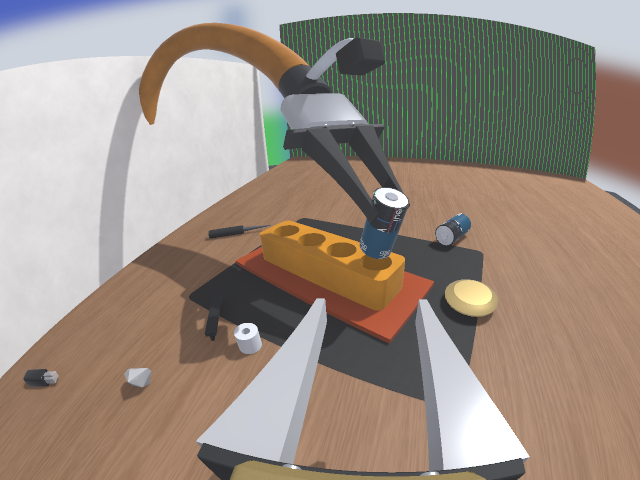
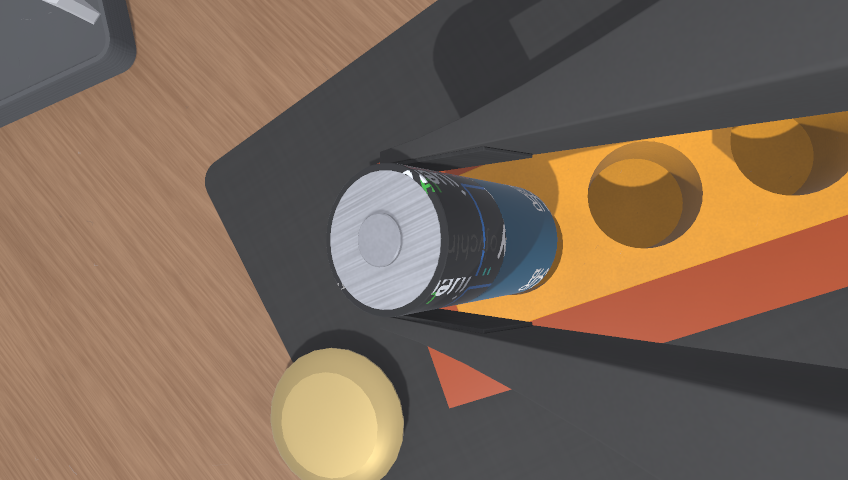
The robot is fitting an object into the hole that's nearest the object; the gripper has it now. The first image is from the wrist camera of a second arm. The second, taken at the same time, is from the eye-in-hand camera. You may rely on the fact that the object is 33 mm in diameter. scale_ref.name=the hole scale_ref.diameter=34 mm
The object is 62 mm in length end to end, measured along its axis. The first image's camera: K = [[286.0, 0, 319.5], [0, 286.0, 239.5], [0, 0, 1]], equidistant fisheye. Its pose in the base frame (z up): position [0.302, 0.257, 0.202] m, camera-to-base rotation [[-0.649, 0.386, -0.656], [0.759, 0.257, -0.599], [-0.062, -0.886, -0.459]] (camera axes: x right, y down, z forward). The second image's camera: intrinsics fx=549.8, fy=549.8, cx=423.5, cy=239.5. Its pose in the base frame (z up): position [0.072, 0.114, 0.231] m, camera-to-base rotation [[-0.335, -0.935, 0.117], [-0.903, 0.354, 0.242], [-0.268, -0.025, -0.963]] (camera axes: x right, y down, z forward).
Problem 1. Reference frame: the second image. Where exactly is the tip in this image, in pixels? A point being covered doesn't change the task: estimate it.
[505, 239]
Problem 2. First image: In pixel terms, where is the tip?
[375, 247]
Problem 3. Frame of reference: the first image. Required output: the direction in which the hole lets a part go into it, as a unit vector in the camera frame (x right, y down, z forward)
[0.06, 0.89, 0.46]
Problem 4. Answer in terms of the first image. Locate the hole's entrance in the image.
[375, 261]
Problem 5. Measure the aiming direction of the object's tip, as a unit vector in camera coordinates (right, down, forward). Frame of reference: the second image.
[0.56, 0.00, 0.83]
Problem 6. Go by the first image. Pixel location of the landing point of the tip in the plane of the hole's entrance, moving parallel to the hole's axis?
[374, 261]
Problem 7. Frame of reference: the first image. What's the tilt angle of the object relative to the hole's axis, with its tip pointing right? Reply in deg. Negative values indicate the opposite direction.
-13
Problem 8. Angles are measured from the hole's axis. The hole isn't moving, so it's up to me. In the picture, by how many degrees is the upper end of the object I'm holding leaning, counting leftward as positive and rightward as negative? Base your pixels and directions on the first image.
-13°
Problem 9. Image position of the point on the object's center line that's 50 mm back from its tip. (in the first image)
[388, 207]
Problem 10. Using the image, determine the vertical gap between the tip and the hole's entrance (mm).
16.8 mm
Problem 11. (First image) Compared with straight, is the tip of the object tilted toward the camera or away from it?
The tip is tilted 13° away from the camera.
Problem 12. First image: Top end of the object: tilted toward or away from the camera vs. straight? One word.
toward
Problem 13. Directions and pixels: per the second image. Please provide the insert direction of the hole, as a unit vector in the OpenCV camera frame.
[0.27, 0.02, 0.96]
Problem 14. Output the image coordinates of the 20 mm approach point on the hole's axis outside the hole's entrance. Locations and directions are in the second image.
[503, 243]
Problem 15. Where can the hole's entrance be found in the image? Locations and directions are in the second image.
[510, 244]
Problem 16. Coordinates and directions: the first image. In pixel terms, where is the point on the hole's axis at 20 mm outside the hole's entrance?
[376, 244]
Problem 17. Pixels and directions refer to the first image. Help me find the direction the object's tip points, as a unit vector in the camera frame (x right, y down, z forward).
[-0.11, 0.73, 0.67]
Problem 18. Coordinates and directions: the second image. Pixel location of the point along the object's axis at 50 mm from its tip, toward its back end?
[411, 239]
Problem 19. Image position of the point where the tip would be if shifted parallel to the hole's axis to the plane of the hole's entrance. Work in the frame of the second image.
[511, 241]
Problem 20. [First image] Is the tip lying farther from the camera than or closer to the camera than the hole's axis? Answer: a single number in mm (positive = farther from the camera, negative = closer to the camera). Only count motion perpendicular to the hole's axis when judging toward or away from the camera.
-0.4
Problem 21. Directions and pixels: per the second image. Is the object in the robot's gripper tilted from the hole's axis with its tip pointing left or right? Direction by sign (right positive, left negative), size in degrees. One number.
+18
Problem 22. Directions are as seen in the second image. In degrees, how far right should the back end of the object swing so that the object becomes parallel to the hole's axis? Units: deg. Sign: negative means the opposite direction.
+18
